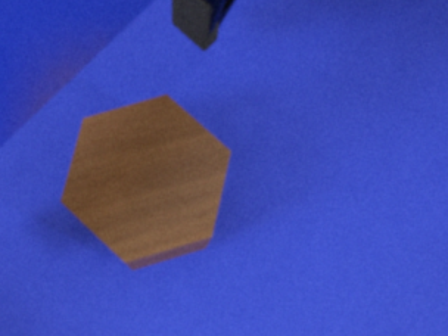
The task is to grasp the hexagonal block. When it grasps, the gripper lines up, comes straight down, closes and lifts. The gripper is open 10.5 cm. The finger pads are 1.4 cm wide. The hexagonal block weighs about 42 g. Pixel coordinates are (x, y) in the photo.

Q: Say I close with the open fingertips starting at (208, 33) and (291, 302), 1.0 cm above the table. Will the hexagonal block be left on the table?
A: Yes
